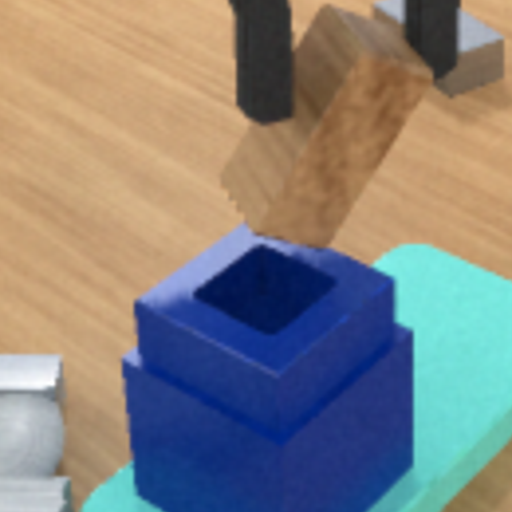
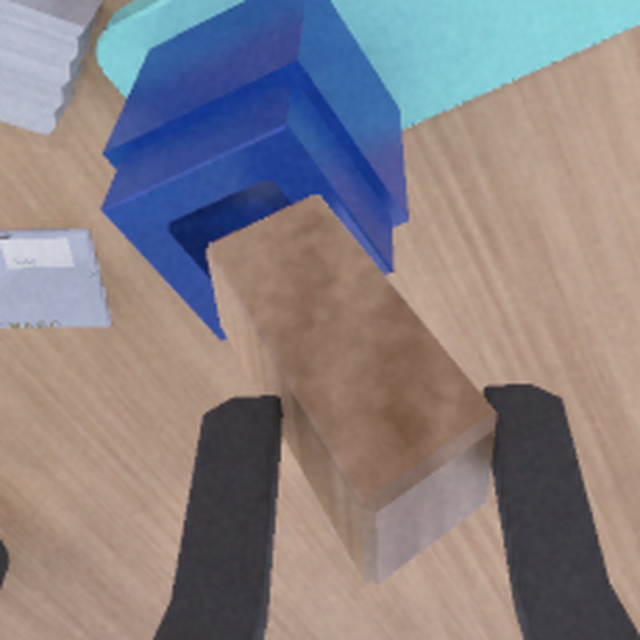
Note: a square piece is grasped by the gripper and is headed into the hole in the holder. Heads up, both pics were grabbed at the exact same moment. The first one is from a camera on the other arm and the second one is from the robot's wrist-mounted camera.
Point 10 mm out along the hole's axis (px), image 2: [241, 302]
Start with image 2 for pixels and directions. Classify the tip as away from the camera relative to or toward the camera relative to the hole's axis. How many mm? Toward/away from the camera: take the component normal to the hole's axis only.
Toward, 6.7 mm
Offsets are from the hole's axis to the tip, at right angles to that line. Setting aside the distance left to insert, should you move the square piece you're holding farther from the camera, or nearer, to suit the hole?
Farther
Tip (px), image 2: [266, 256]
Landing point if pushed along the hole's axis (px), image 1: [271, 260]
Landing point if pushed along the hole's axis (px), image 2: [273, 208]
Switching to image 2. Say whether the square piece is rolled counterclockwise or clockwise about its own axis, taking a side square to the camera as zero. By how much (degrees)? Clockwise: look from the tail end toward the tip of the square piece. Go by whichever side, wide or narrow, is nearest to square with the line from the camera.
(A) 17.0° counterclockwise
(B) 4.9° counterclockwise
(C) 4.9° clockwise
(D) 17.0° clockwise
D
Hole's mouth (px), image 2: [250, 243]
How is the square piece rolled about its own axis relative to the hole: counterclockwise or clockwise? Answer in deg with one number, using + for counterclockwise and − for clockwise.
-25.9
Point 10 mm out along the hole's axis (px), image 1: [263, 236]
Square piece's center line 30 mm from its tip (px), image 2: [408, 465]
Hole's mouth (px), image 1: [265, 288]
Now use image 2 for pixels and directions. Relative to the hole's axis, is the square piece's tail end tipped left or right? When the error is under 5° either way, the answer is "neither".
Right
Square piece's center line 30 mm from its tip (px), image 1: [365, 61]
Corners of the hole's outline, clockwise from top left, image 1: [188, 295], [259, 241], [342, 281], [272, 337]
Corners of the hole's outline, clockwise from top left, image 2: [162, 225], [270, 176], [336, 261], [232, 304]
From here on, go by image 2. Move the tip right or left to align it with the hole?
Left
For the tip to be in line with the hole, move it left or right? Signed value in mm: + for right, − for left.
-2.3
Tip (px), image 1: [269, 217]
